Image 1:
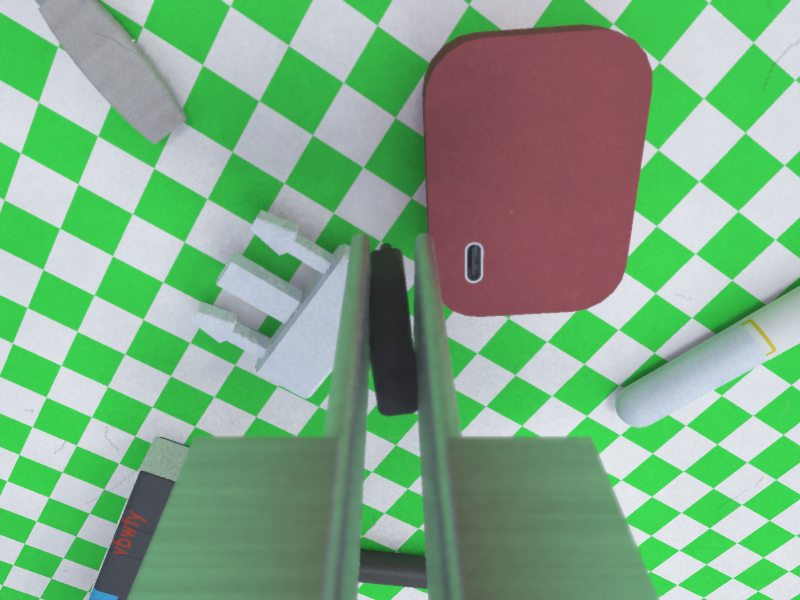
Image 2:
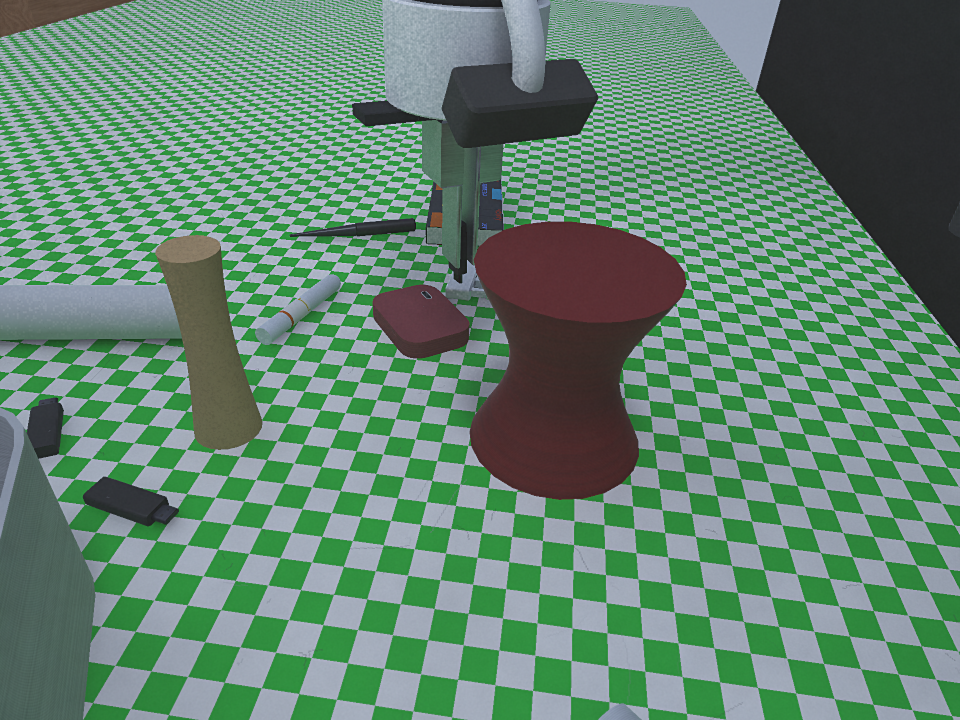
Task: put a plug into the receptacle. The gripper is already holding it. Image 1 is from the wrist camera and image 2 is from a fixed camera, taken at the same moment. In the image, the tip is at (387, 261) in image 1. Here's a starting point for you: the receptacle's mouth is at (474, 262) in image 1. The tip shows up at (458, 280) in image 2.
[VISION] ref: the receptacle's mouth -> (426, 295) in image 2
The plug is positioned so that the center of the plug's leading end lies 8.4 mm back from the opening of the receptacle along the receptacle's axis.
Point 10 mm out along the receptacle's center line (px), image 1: (479, 284)
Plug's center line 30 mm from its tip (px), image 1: (393, 348)
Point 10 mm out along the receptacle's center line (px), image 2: (426, 280)
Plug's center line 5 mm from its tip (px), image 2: (457, 273)
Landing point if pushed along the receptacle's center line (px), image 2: (457, 292)
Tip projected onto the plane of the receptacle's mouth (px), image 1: (387, 243)
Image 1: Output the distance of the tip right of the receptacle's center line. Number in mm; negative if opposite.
-17.7
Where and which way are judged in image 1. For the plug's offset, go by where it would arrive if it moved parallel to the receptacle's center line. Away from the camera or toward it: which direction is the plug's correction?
Away from the camera.
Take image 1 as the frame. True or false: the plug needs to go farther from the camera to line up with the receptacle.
True
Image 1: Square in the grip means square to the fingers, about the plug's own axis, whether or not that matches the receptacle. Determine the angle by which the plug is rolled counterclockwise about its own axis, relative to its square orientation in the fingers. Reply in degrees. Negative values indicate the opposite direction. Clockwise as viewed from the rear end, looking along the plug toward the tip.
6
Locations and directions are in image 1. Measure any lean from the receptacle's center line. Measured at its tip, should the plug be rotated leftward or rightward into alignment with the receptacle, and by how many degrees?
Rightward, 2°
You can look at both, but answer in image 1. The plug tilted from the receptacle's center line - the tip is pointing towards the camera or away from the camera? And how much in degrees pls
Towards, 1 degree
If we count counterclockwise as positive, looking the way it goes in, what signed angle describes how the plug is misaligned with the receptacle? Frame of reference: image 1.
3°
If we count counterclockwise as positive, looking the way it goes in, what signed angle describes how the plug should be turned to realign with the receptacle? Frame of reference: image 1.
-3°
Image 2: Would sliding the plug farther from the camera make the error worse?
Yes
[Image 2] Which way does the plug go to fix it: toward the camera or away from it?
Toward the camera, 3.5 mm.
